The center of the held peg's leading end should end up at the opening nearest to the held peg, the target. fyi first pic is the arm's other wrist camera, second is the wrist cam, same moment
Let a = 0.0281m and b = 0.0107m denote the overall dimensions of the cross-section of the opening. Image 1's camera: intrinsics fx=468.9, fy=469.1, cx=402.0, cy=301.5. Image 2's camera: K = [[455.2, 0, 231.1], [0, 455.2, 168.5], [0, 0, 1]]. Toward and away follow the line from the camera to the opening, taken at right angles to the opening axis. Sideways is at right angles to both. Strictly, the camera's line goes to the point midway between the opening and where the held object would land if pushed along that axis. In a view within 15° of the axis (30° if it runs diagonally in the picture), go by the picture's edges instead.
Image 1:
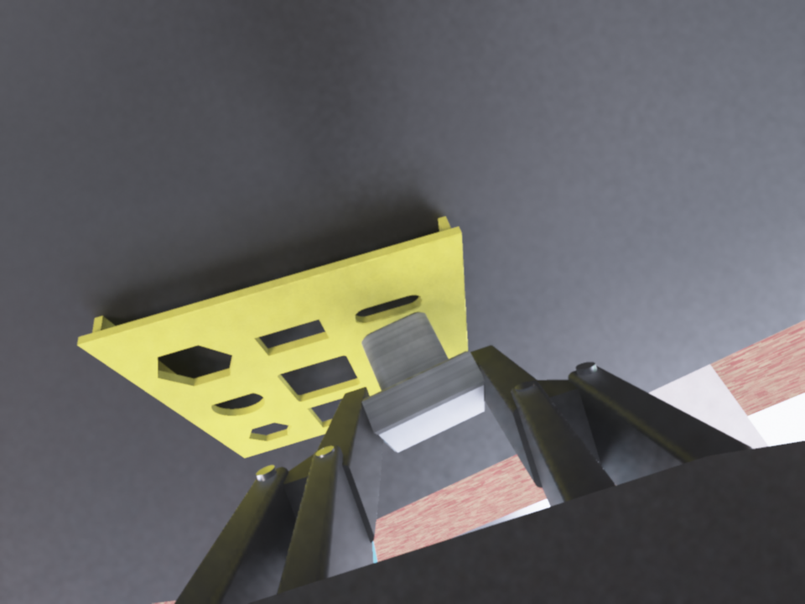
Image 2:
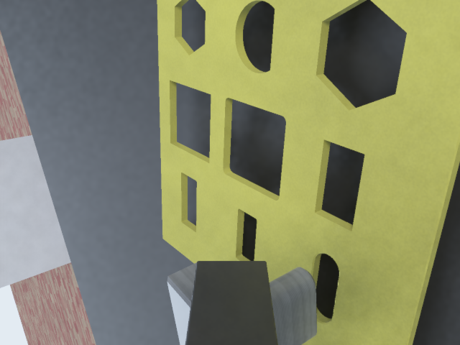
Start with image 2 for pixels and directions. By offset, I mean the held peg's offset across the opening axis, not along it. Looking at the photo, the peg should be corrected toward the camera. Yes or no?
No
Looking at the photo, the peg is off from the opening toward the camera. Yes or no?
Yes
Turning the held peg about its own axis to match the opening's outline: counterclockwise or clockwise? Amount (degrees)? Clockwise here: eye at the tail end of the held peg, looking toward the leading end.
Clockwise, 4°
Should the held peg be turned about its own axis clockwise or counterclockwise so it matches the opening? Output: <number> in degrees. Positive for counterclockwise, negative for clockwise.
-4
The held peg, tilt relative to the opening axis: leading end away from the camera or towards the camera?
Towards
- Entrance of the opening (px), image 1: (388, 309)
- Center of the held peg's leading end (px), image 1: (392, 327)
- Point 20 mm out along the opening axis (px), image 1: (400, 351)
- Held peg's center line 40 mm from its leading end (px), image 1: (436, 420)
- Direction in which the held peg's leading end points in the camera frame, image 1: [-0.39, -0.80, 0.46]
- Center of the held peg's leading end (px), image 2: (308, 300)
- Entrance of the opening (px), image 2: (322, 289)
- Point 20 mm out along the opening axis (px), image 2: (283, 313)
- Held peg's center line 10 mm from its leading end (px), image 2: (285, 314)
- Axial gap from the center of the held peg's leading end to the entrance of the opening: 9 mm
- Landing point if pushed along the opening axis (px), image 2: (325, 290)
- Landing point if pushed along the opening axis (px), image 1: (387, 308)
